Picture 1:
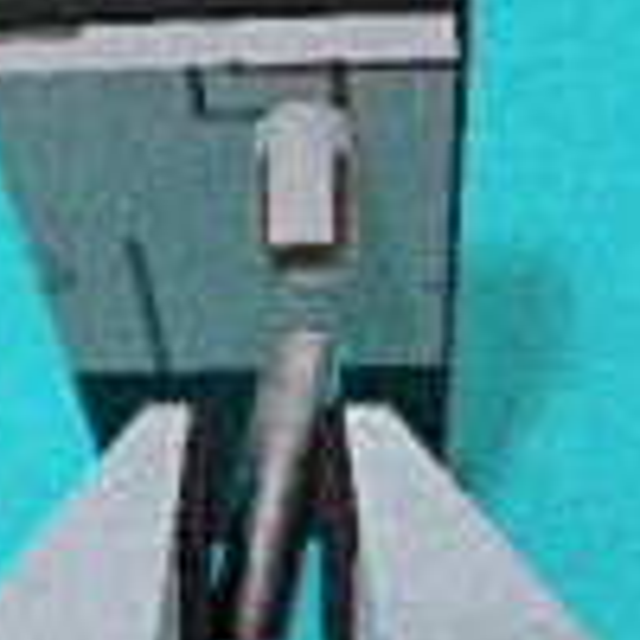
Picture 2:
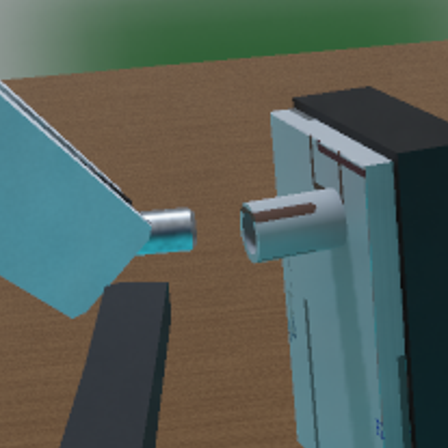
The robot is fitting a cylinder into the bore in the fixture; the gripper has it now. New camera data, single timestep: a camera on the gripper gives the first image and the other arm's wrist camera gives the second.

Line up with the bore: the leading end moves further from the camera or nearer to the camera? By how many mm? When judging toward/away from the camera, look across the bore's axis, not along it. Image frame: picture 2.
Further, 1 mm
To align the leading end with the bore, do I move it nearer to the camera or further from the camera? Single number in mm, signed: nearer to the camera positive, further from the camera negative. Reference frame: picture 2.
-1
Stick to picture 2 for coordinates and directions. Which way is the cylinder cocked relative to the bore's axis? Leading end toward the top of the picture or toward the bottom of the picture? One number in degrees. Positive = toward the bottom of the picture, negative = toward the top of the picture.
5
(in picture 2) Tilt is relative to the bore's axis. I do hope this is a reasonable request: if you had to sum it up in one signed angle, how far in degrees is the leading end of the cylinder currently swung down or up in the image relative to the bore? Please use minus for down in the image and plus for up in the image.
-5°
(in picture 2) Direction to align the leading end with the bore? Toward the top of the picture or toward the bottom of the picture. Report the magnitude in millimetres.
Down, 2 mm
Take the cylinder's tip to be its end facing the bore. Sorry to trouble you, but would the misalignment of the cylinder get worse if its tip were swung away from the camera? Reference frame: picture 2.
No
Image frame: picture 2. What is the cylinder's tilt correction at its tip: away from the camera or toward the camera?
The tip needs 10° away from the camera.
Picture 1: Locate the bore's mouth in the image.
(305, 266)
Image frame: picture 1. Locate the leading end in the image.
(307, 339)
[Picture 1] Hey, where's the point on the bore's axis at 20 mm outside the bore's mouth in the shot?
(308, 473)
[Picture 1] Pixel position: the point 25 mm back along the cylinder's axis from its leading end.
(252, 609)
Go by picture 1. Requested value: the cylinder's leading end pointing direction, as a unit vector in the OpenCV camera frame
[0.18, -0.89, 0.42]
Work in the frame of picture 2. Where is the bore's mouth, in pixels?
(249, 233)
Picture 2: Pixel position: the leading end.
(195, 228)
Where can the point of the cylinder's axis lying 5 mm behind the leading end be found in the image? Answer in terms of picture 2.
(161, 231)
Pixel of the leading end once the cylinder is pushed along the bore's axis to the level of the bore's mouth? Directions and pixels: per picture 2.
(248, 218)
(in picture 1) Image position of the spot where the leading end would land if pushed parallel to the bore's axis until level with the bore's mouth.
(306, 253)
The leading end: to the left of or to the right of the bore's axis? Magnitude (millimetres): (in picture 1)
0 mm
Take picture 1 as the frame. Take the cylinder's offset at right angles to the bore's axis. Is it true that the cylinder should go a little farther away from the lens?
Yes
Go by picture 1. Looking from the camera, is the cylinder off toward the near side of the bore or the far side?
Near side
